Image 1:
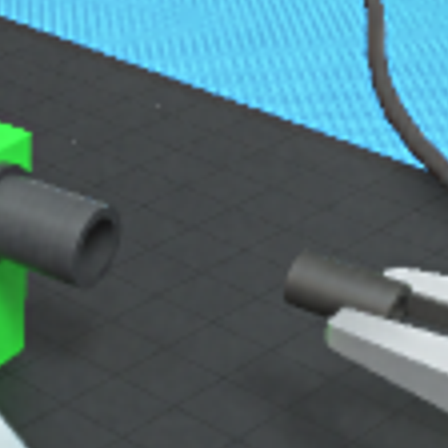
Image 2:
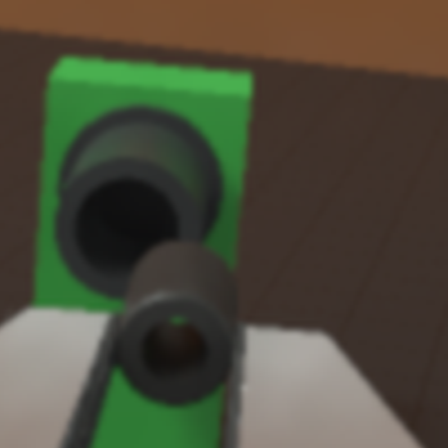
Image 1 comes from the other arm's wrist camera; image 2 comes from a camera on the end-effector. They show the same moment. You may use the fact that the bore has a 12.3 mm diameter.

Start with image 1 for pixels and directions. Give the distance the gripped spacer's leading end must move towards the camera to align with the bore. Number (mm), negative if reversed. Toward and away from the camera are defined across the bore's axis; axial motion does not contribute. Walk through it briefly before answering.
Image 1: leading end at [298, 277], bore at [97, 248]
Image 2: leading end at [183, 293], bore at [126, 230]
Let g be the gap along the axis, d the offset away from image 1's camera, and s the offset downward in image 1
s ≈ -7.0 mm
In image 1 it looks 36.1 mm out along the axis: 0.89 g + 0.46 d + 0.01 s = 36.1
In image 2 it looks 7.0 mm across the axis (right is positive): 0.95 d - 0.31 s = 7.0
Solving: g = 38.0 mm, d = 5.1 mm
So: 5.1

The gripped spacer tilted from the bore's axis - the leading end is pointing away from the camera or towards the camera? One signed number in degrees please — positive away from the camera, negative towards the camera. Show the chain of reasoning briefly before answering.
Leading end at [298, 277]
10 mm back along its center line: [348, 294]
If it were straight, that would be at [348, 294]
The difference has a component of 0.1 px away from the camera
At about 1.85 px/mm, that's 0.1 / 1.85 = 0.1 mm
Its rear end leans asin(0.1 / 10) = 1° that way, so its leading end points towards the camera
So: -1

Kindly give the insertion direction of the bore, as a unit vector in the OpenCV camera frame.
[-0.77, -0.35, 0.54]

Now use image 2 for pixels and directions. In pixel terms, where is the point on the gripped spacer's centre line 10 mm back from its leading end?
[178, 321]

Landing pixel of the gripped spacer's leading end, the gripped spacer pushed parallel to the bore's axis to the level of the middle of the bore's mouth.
[198, 208]

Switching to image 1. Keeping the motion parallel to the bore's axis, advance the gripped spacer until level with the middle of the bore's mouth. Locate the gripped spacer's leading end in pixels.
[120, 218]
